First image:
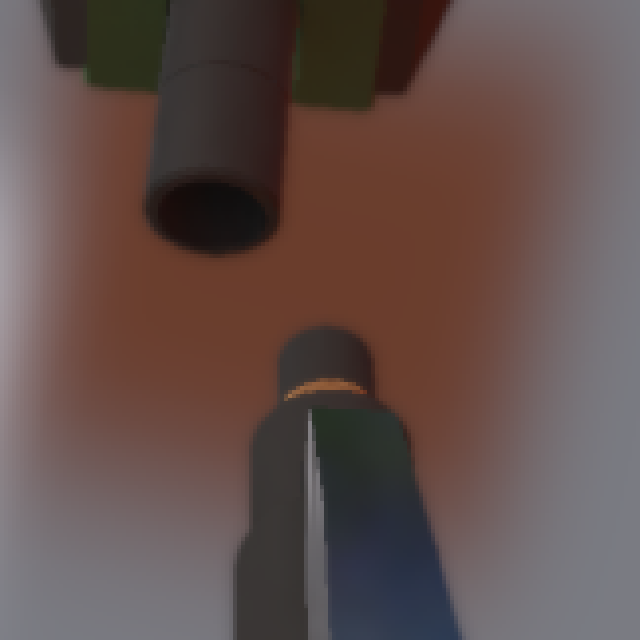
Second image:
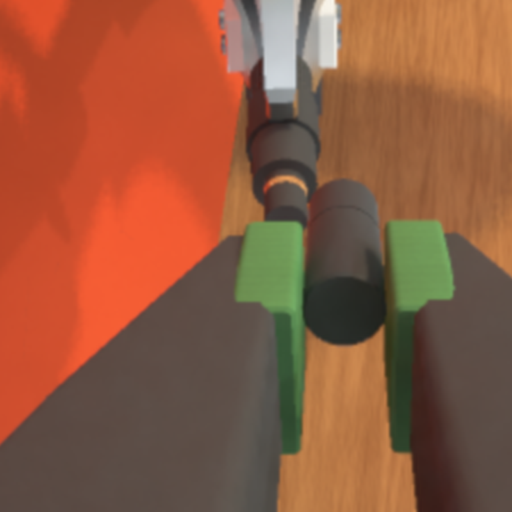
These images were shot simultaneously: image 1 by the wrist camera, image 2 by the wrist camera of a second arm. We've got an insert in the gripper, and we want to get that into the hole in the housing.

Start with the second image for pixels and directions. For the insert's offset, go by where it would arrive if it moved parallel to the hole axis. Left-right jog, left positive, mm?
-9.2 mm

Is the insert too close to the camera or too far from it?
Too far

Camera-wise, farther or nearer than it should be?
Farther

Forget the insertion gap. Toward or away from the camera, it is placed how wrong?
Too far away from the camera

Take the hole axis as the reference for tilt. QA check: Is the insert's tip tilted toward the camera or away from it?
The tip is tilted 15.1° away from the camera.

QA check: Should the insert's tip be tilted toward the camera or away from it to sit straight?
The tip should be tilted 15.1° toward the camera.

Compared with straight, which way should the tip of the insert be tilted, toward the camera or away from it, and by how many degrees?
Toward the camera, 15.1°

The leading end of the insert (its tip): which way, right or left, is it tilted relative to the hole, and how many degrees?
Right, 4.7°
